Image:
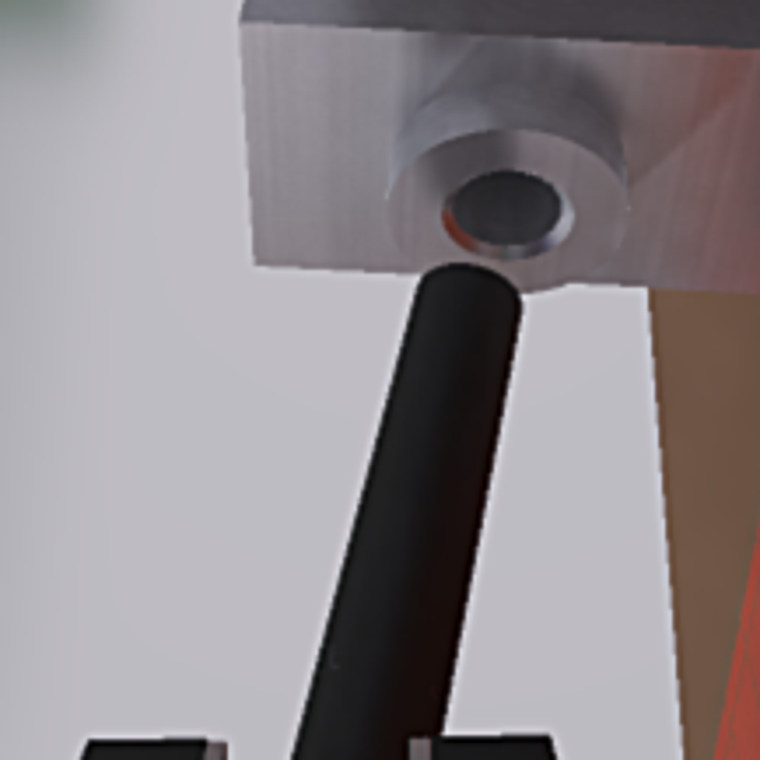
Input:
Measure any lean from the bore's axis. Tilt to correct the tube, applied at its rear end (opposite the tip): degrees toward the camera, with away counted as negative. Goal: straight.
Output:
-3°

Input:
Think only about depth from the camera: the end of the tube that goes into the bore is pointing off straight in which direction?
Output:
Away from the camera

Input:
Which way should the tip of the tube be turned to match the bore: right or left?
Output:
Left

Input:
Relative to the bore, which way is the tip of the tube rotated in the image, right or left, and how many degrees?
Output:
Right, 9 degrees

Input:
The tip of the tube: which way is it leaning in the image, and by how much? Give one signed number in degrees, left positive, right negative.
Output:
-9°

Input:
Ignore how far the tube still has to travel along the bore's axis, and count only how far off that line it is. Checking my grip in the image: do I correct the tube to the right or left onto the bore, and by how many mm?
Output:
Right, 4 mm

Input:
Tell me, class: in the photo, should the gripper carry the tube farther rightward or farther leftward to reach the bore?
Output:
It should carry it farther rightward.

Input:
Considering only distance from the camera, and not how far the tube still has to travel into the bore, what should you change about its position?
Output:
Move it closer to the camera
